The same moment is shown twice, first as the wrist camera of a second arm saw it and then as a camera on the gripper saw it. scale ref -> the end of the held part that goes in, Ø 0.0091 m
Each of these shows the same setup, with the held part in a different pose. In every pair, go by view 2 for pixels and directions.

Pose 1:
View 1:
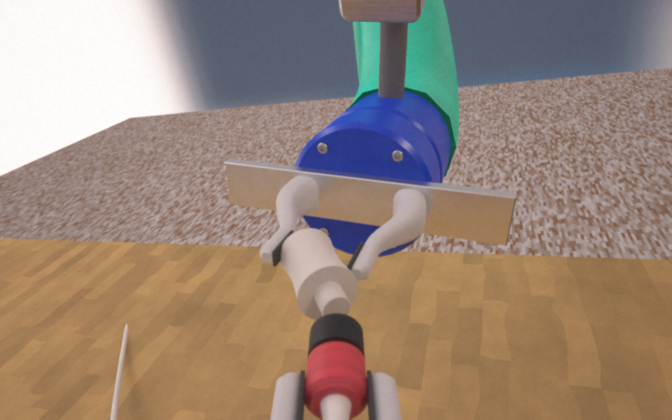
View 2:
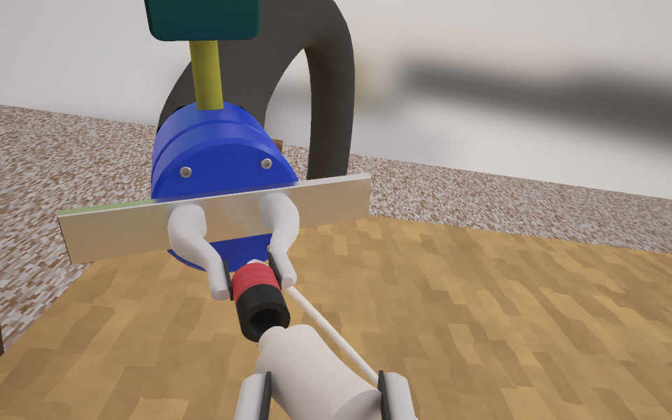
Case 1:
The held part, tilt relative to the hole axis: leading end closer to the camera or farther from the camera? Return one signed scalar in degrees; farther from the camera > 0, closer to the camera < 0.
-4

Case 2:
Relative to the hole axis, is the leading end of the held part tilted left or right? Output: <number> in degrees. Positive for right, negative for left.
-19
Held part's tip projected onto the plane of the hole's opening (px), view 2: (265, 318)
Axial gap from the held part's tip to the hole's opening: 9.2 mm

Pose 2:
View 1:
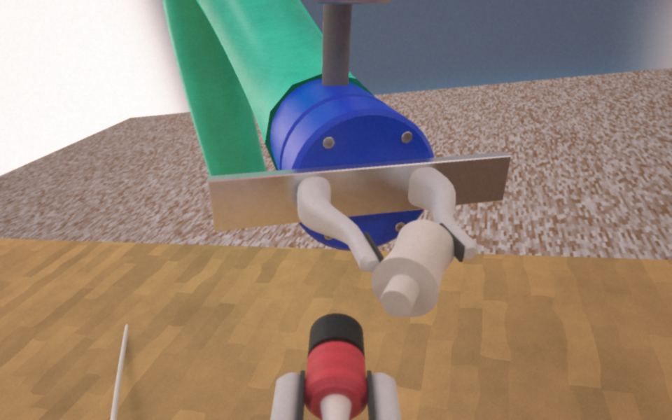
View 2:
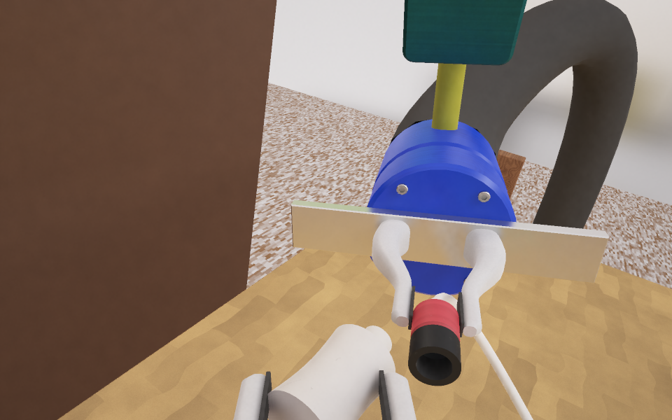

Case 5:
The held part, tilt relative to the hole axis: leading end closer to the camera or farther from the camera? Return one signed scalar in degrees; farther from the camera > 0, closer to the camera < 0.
-1

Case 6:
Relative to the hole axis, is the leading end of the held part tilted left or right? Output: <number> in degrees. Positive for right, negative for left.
23

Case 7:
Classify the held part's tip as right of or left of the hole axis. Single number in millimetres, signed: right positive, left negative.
-16.5
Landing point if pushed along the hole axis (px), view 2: (379, 333)
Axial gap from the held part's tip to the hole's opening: 2.2 mm

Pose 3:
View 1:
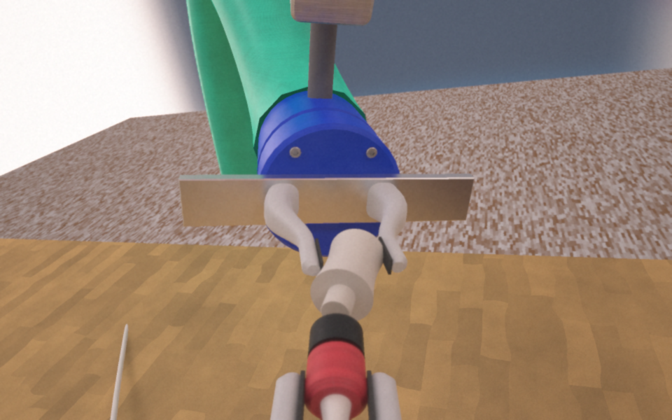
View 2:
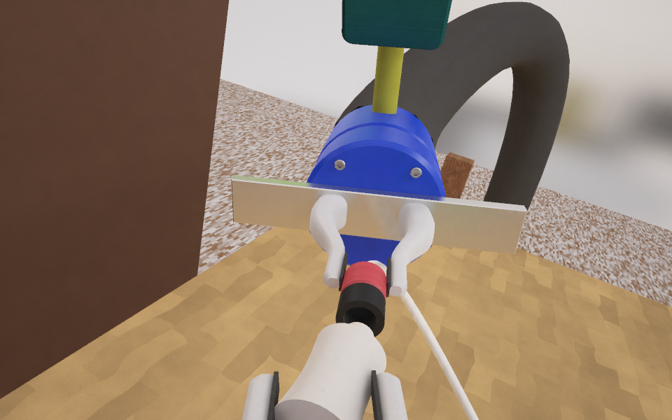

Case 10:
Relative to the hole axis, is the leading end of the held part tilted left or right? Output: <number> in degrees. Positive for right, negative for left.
13

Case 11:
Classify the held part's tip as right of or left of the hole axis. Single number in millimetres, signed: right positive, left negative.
0.4
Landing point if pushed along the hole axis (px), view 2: (361, 317)
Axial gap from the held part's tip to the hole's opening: 7.7 mm

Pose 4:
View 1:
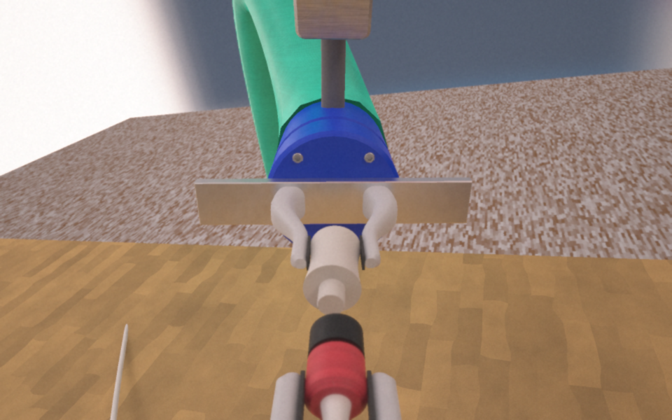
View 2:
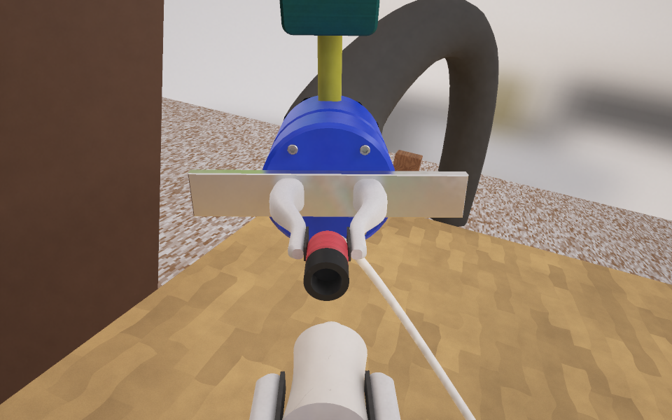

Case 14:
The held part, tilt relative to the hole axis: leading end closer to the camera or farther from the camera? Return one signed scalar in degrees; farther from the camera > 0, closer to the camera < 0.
2

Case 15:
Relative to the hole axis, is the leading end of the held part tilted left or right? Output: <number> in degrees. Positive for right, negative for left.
2

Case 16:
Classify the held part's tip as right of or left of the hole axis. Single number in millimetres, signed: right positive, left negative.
2.1
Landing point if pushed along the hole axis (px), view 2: (332, 294)
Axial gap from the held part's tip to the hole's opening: 19.5 mm
